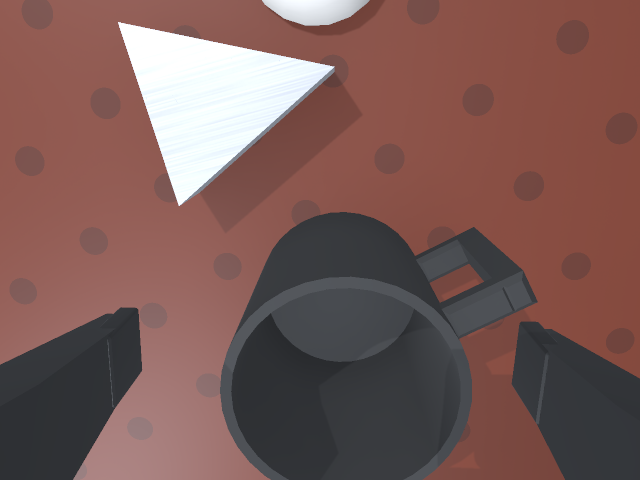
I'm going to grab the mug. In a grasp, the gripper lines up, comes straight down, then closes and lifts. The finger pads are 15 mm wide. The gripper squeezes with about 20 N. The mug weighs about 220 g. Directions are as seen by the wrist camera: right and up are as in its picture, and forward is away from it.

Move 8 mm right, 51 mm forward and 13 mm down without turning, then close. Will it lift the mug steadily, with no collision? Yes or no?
Yes

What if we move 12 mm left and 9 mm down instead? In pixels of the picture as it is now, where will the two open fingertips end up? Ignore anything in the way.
[94, 375] and [468, 389]

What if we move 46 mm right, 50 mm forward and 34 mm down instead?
[320, 408] and [593, 419]

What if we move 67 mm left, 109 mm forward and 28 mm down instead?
[76, 355] and [281, 363]

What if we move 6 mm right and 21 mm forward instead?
[183, 326] and [507, 338]

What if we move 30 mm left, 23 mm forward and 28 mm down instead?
[67, 420] and [385, 432]

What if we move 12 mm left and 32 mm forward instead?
[137, 320] and [438, 331]

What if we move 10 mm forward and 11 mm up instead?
[153, 294] and [500, 306]
